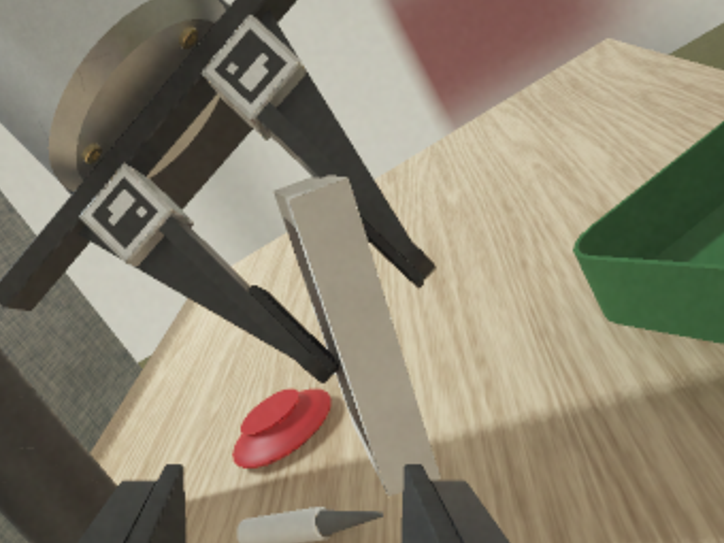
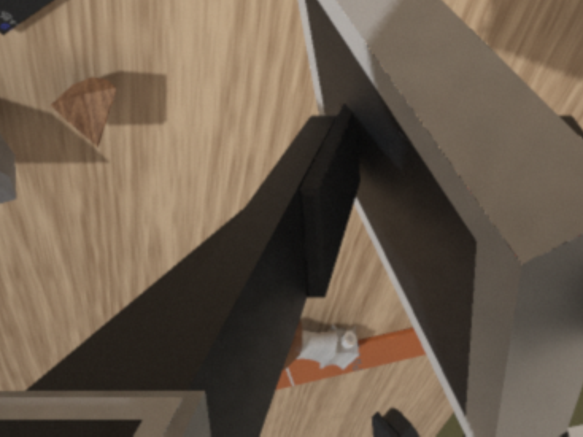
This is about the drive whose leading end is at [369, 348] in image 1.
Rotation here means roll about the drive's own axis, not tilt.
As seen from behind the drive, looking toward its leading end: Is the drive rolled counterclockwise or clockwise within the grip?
counterclockwise
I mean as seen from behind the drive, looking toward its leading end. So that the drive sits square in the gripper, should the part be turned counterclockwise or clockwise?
clockwise
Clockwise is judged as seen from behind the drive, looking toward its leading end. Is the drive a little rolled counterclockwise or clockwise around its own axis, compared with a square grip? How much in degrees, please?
28 deg counterclockwise
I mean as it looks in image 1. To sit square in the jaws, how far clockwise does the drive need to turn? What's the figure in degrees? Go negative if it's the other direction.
-28
